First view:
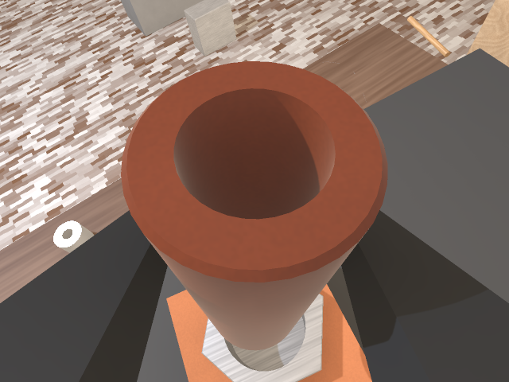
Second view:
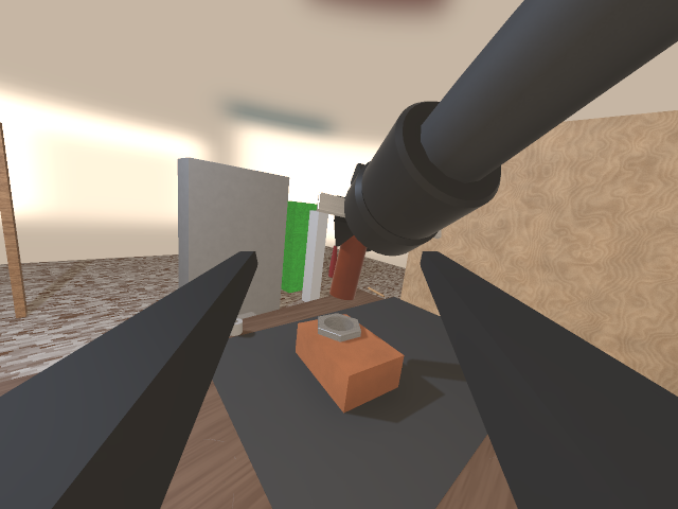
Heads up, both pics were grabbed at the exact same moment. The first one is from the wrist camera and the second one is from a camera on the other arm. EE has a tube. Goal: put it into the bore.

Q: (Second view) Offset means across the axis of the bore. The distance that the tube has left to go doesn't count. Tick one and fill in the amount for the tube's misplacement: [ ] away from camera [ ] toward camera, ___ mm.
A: Away from camera, 2.7 mm
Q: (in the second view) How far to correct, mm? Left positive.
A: -0.8 mm
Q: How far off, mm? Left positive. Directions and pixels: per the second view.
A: 0.8 mm
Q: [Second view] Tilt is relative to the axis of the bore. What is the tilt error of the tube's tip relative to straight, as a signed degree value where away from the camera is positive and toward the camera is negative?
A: -2°
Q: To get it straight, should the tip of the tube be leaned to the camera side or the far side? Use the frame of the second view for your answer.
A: Lean it 2° to the far side.
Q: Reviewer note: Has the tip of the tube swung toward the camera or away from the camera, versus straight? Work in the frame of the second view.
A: The tip has swung 2° toward the camera.
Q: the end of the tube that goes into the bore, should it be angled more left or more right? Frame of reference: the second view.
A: right
